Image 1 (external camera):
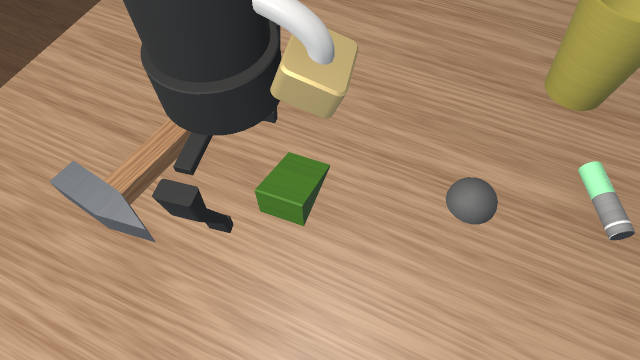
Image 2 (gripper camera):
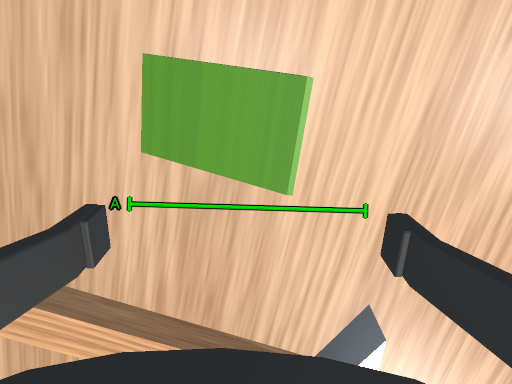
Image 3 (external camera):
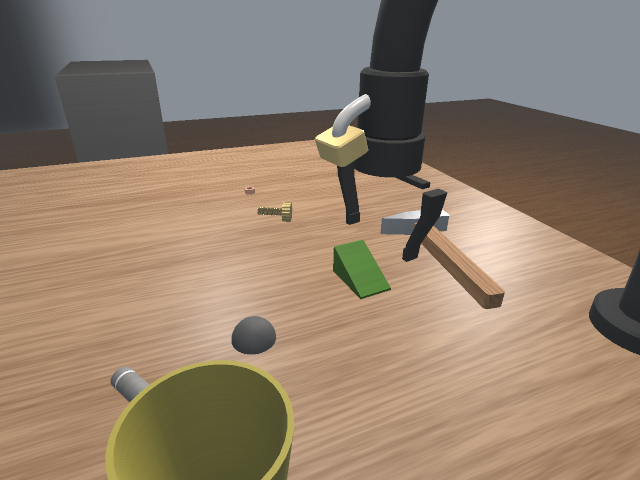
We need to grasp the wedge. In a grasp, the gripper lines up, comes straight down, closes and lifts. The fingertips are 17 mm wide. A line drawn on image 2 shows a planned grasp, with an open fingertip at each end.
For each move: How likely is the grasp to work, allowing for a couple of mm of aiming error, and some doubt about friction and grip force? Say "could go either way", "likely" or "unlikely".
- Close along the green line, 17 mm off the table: unlikely
